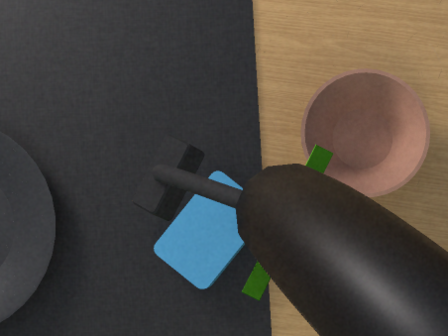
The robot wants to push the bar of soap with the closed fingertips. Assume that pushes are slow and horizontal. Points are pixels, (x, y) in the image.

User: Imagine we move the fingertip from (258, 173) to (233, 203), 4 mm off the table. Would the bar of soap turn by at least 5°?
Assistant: No.
